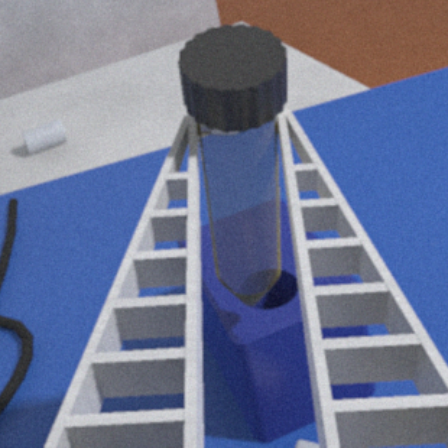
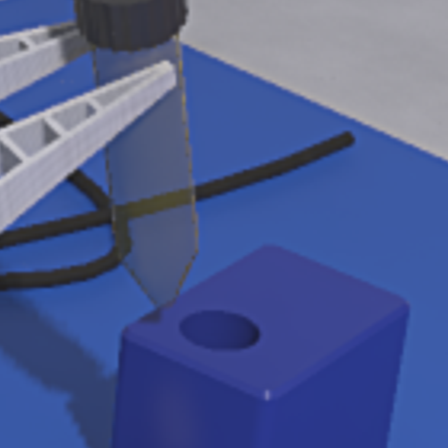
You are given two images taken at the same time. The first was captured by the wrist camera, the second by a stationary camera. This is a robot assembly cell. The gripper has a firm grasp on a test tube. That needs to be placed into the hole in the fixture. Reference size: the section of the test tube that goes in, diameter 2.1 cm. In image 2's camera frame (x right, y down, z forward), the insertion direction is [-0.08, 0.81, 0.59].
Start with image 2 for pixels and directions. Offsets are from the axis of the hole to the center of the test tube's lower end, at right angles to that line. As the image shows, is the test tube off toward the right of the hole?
No
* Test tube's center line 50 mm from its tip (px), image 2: (147, 151)
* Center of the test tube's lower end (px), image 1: (250, 299)
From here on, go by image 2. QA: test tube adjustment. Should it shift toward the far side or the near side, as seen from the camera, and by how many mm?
Far side, 4.3 mm
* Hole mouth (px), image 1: (268, 288)
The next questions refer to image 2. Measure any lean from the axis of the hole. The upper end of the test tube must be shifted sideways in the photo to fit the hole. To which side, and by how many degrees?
Right, 9°
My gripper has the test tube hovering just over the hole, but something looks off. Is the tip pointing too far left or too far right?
Too far right.
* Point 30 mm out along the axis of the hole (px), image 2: (231, 228)
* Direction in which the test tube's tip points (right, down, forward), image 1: [0.08, 0.75, 0.65]
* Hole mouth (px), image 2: (219, 330)
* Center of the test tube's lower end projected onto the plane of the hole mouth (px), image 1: (254, 319)
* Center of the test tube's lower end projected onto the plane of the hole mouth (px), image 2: (160, 332)
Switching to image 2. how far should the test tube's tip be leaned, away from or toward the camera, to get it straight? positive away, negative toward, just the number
-15°
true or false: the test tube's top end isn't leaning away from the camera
true
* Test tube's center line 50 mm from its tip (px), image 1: (243, 201)
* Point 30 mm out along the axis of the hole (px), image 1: (255, 219)
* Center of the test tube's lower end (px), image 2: (164, 302)
